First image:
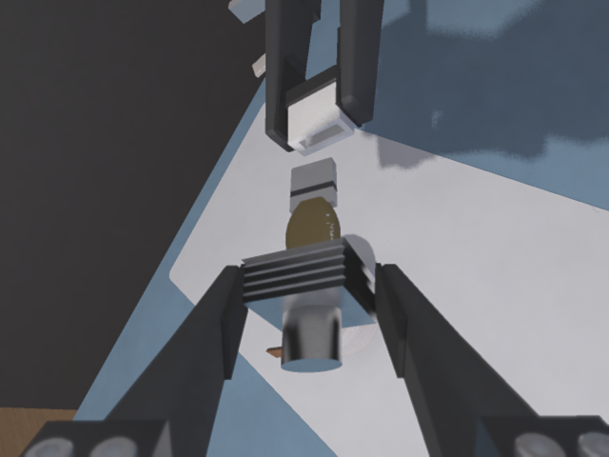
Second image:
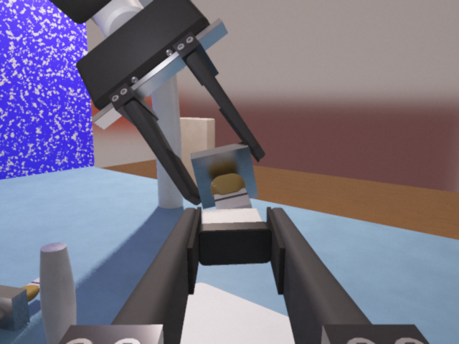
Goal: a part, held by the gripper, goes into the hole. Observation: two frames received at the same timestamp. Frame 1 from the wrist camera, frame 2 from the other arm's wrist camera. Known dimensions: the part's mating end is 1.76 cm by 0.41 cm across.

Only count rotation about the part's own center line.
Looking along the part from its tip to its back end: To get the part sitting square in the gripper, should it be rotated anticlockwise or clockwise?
anticlockwise
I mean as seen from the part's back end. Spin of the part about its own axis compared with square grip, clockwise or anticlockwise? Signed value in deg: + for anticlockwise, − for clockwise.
+24.8
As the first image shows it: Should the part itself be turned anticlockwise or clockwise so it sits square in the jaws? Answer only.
clockwise
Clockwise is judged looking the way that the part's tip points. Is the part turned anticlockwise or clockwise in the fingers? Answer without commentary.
anticlockwise
